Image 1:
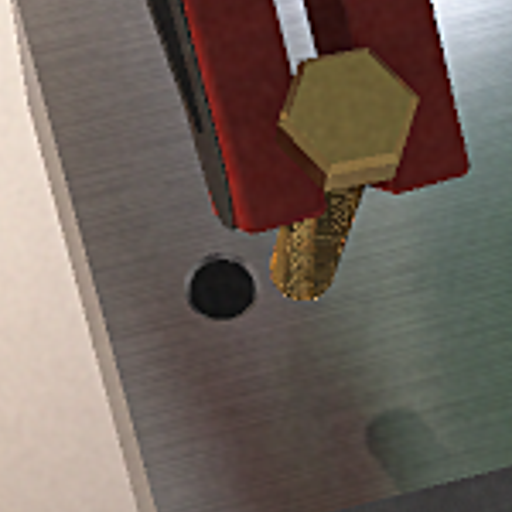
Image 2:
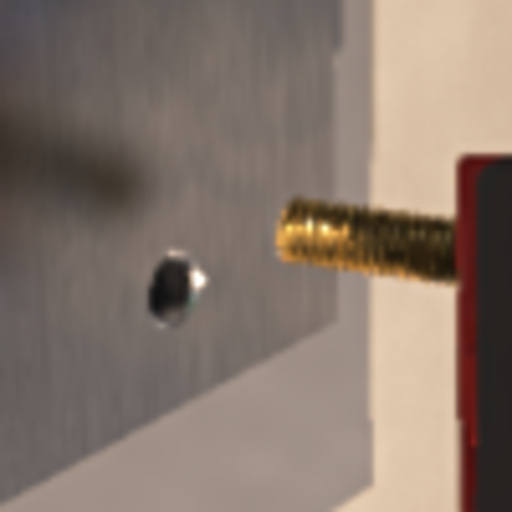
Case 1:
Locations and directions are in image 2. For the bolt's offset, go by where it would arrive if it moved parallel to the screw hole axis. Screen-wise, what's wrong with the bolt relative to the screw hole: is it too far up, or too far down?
It's too far up on the screen.
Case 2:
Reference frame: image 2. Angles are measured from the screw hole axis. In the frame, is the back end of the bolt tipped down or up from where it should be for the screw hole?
up
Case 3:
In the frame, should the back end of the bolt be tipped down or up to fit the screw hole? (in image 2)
down
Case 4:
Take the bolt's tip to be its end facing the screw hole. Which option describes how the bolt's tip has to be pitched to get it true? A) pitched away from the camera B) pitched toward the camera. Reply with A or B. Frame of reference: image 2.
A
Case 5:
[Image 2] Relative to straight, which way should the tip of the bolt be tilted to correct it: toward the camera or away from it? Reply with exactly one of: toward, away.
away
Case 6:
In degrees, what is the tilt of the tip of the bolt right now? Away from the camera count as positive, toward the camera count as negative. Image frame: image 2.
-8°
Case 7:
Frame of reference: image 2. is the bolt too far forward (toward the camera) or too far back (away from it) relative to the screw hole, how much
too far back, 1.7 mm
